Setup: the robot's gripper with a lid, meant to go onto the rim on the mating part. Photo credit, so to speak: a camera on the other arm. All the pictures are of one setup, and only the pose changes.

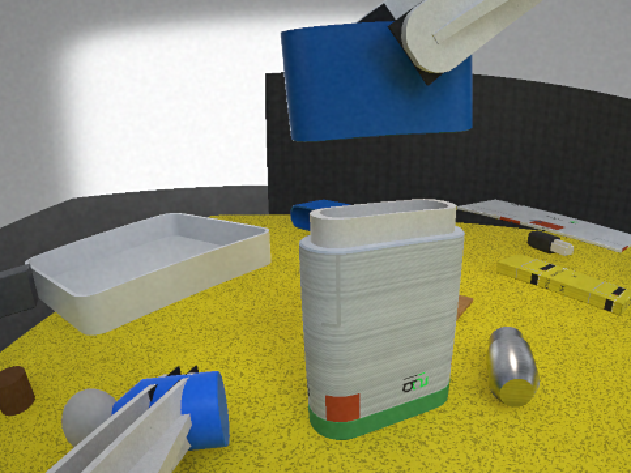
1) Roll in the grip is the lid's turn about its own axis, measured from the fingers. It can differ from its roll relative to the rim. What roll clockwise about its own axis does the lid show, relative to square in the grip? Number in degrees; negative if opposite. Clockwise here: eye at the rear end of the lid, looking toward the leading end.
24.8
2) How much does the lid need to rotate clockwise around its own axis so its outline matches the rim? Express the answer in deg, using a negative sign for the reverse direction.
-24.5
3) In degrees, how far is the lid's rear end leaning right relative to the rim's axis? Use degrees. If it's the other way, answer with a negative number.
-4.3
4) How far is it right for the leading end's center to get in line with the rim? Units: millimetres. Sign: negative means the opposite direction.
2.2

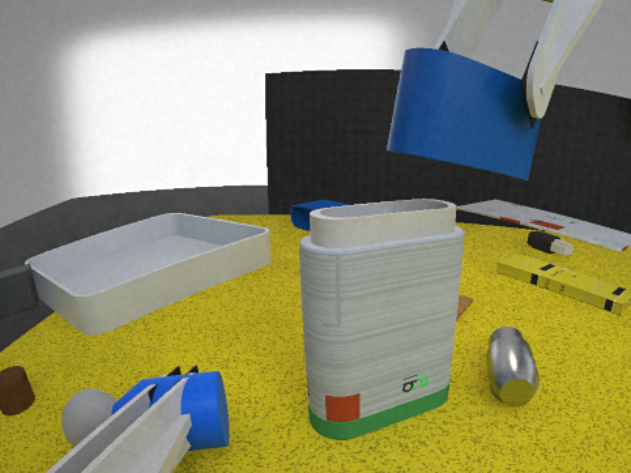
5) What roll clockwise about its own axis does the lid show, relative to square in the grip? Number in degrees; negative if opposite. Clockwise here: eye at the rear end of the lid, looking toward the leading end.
26.5
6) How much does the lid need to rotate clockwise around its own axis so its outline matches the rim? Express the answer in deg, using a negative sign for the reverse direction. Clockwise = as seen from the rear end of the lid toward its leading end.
-1.9
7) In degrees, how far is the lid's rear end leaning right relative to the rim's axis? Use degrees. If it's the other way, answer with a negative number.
7.5
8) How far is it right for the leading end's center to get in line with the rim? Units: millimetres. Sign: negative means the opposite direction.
-22.6
